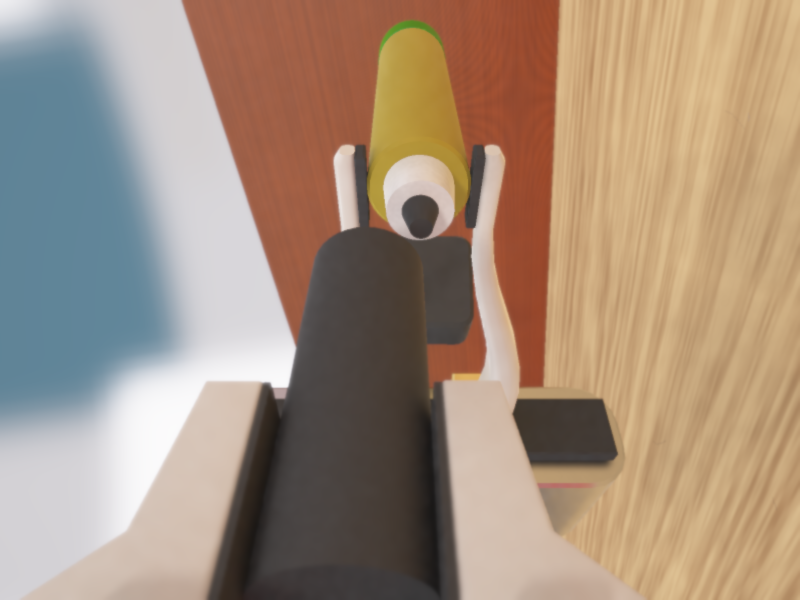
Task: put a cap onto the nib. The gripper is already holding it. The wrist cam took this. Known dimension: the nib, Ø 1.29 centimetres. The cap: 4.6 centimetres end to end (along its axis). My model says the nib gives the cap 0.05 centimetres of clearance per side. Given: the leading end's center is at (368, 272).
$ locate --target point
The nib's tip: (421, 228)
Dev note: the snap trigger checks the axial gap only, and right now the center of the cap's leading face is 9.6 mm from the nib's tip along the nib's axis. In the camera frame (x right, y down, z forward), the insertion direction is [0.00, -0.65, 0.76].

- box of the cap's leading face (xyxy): [313, 225, 422, 312]
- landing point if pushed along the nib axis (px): (371, 236)

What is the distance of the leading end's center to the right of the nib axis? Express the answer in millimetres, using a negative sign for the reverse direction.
-8

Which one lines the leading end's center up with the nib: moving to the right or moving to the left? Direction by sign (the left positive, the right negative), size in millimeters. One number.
-8
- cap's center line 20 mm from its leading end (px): (360, 372)
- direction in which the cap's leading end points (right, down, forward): [0.00, -0.65, 0.76]

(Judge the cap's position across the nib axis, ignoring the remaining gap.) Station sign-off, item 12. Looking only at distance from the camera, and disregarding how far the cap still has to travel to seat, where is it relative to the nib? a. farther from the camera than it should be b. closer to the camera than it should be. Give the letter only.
a

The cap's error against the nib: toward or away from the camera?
Away
